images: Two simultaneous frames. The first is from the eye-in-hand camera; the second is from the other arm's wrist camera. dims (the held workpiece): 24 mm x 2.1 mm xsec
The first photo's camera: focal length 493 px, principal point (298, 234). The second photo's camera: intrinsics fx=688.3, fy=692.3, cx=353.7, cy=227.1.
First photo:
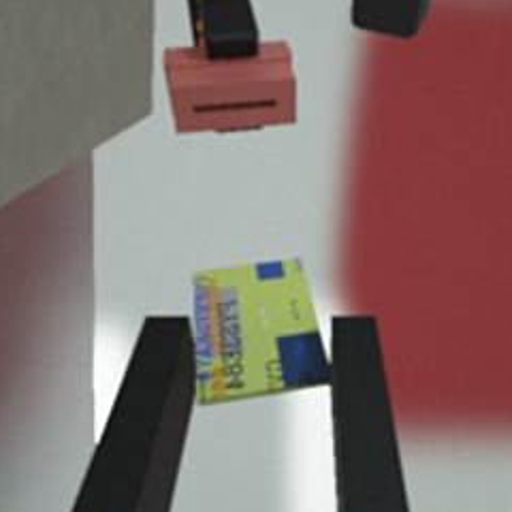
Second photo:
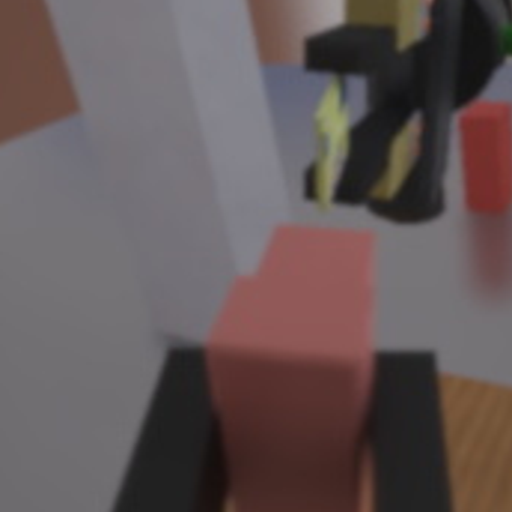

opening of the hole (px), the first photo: (235, 106)
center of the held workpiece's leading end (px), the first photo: (248, 267)
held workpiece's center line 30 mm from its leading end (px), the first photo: (265, 383)
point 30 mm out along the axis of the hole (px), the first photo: (245, 160)
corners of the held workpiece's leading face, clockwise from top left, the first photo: (193, 270), (300, 257), (300, 264), (194, 277)
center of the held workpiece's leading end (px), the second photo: (321, 167)
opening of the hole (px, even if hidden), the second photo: (328, 324)
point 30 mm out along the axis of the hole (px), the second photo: (355, 222)
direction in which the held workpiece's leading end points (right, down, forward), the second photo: [-0.14, 0.54, -0.83]
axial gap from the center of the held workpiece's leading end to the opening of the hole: 56.1 mm
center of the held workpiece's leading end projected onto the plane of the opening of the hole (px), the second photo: (258, 330)
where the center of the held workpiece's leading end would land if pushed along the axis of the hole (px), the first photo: (229, 142)
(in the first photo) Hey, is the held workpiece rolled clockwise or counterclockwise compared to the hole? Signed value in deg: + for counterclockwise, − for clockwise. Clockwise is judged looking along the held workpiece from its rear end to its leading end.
0
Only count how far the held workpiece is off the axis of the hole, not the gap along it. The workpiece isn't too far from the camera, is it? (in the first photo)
Yes, it is.
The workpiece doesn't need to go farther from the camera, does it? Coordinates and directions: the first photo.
No, it doesn't.
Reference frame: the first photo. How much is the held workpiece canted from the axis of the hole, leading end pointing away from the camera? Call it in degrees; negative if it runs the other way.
0
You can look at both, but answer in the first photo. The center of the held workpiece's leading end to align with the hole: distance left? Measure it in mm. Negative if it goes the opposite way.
-3.5
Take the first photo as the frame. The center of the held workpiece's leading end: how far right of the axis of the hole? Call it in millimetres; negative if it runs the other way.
-3.5
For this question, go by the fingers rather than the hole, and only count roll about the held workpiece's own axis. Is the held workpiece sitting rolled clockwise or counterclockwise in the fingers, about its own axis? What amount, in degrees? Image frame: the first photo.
clockwise, 1 deg
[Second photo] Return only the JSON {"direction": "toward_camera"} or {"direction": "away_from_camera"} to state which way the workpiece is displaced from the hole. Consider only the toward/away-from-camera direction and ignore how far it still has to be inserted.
{"direction": "away_from_camera"}
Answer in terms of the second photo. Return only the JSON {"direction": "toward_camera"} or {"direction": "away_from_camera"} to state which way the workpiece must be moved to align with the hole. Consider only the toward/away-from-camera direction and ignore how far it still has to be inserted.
{"direction": "toward_camera"}
